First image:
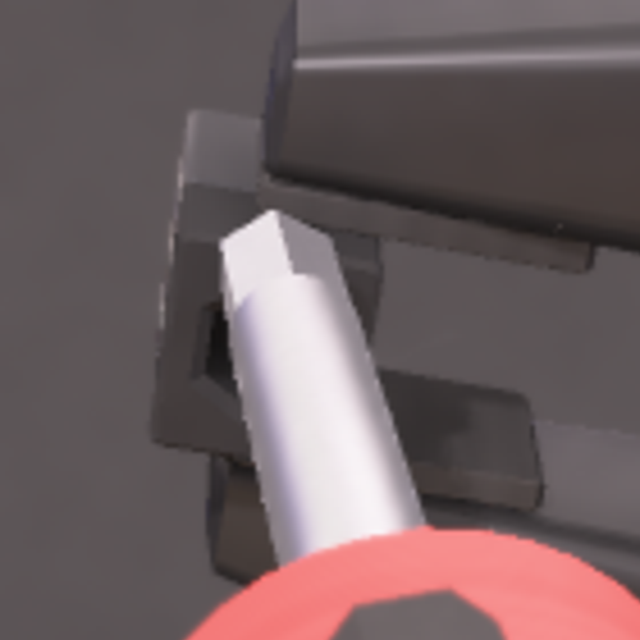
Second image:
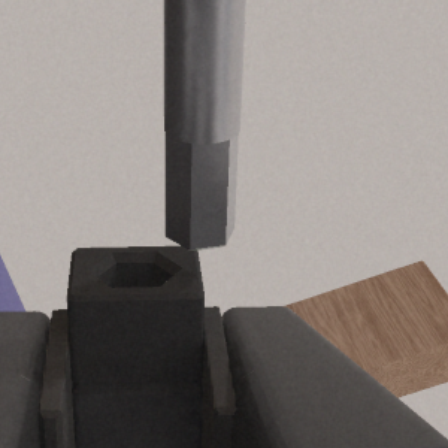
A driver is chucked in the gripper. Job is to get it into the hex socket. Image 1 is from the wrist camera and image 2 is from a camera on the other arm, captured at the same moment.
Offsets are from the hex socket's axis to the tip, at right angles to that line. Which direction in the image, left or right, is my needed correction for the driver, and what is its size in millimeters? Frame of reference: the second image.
Left, 6 mm
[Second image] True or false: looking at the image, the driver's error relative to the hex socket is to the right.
True
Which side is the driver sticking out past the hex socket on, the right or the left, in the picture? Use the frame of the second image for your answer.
right
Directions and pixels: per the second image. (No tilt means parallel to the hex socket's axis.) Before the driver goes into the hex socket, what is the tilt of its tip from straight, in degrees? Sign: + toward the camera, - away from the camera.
-5°
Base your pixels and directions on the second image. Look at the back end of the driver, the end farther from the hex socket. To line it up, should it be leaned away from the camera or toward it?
Away
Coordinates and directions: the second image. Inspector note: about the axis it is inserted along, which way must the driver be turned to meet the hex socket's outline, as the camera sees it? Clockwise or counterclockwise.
clockwise
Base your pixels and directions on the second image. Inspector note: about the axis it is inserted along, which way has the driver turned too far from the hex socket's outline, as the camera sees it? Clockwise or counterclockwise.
counterclockwise
